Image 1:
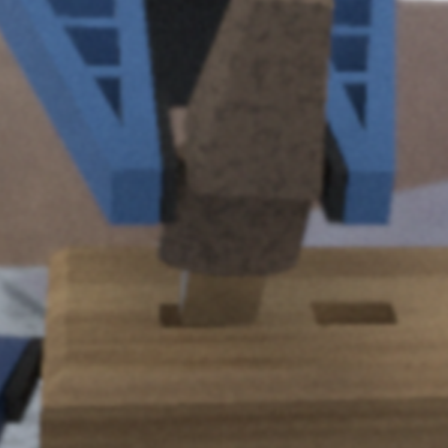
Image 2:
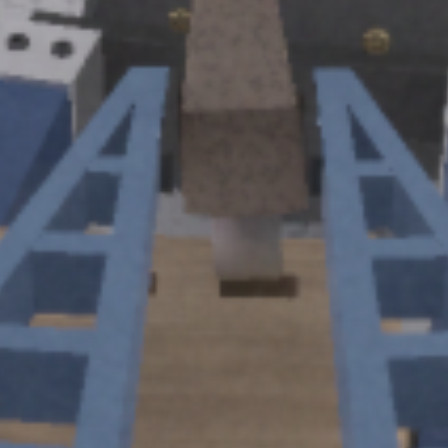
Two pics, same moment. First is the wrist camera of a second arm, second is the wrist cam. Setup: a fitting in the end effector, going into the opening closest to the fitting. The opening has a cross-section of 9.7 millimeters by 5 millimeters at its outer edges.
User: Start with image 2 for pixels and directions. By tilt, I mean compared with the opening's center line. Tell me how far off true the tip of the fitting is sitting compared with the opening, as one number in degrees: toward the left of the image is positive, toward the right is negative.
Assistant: -4°

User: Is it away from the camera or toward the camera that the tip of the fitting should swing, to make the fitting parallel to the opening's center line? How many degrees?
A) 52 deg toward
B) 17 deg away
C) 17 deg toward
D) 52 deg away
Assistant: B

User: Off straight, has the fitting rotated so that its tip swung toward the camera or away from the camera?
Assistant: Toward the camera

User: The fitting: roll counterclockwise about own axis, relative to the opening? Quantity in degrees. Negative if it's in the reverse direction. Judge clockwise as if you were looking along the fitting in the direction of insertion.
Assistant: 0

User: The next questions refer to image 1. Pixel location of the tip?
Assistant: [215, 314]

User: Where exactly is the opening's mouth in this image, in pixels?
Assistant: [202, 315]

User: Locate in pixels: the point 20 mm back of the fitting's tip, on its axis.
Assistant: [244, 182]

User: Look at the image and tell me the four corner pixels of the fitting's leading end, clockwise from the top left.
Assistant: [182, 302], [246, 304], [248, 326], [183, 324]

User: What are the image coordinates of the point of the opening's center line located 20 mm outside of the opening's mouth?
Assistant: [214, 153]

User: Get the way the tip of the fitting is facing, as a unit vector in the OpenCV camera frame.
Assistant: [-0.20, 0.82, 0.54]

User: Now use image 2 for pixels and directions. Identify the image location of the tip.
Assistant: [249, 275]

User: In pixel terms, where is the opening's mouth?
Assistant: [259, 286]

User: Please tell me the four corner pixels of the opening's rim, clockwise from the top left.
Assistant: [220, 274], [297, 274], [299, 298], [220, 297]

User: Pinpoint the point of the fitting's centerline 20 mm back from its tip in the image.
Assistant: [241, 126]

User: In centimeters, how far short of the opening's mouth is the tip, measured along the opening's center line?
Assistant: 0.08 cm

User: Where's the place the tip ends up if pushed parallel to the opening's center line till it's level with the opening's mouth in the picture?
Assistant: [249, 280]

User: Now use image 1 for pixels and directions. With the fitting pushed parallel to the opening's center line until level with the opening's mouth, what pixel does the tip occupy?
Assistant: [214, 321]

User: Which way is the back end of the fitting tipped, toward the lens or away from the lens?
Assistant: Toward the lens

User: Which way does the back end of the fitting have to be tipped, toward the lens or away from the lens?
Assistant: Away from the lens

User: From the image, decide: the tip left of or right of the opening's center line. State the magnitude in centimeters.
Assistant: 0.14 cm right
